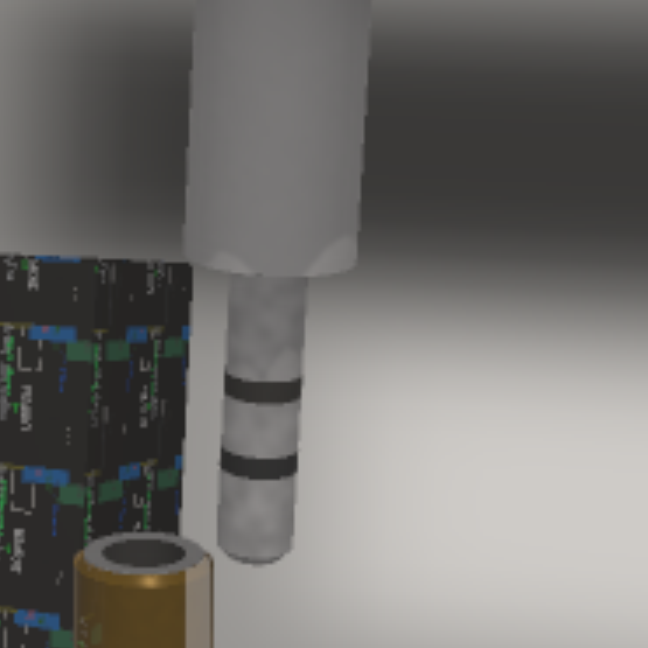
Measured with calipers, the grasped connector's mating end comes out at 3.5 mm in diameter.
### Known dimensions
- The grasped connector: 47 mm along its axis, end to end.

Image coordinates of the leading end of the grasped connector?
[253, 554]

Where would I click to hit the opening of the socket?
[143, 553]

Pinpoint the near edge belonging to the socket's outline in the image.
[142, 568]

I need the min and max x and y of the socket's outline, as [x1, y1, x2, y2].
[101, 539, 186, 568]

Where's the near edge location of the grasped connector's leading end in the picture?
[254, 564]

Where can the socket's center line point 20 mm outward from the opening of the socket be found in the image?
[146, 130]

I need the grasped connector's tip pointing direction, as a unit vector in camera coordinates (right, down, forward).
[-0.04, 0.99, 0.16]

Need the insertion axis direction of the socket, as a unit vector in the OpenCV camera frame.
[-0.01, 0.99, 0.13]

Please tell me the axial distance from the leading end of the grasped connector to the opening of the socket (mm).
0.7

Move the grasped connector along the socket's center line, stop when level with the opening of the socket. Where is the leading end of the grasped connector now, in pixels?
[253, 568]

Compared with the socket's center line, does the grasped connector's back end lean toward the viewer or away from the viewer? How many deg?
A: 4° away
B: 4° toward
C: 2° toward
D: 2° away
C

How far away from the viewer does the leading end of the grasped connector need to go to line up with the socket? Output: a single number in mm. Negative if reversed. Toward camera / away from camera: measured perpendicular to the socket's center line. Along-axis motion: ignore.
1.8

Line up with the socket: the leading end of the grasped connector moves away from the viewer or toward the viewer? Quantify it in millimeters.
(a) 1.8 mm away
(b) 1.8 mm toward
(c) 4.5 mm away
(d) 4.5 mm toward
a

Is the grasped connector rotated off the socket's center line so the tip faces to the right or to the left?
Left

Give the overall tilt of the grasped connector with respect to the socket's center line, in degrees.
3
